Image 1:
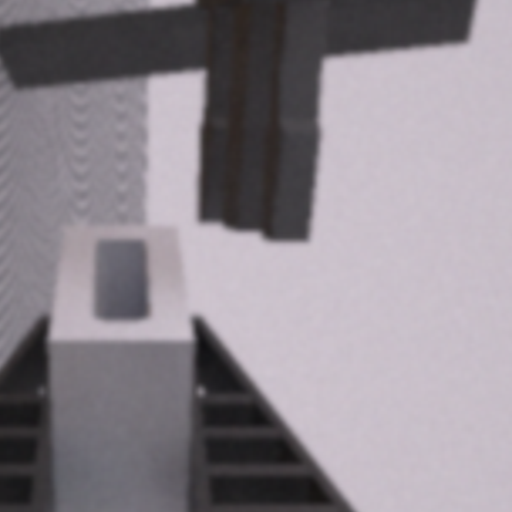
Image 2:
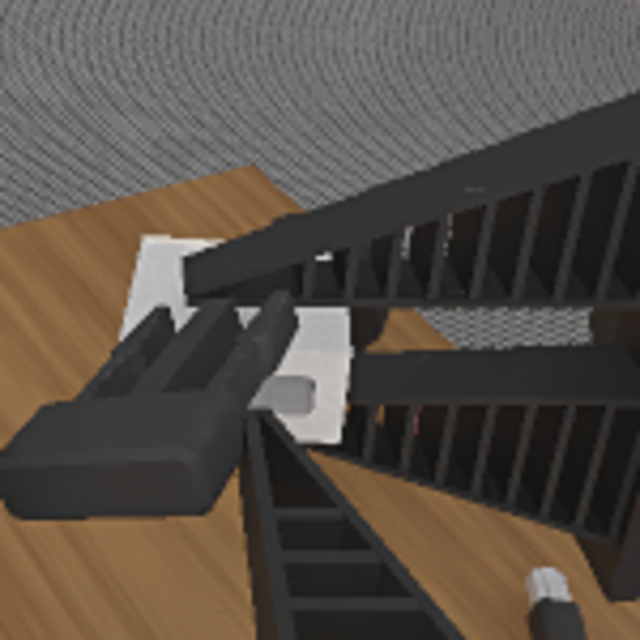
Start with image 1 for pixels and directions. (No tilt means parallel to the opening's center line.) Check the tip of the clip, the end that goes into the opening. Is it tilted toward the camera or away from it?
Toward the camera

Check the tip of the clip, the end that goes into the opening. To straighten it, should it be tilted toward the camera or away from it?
Away from it

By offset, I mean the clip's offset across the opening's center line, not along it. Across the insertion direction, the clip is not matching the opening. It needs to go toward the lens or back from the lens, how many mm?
Toward the lens, 3 mm.

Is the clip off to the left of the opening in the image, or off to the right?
It's off to the right.
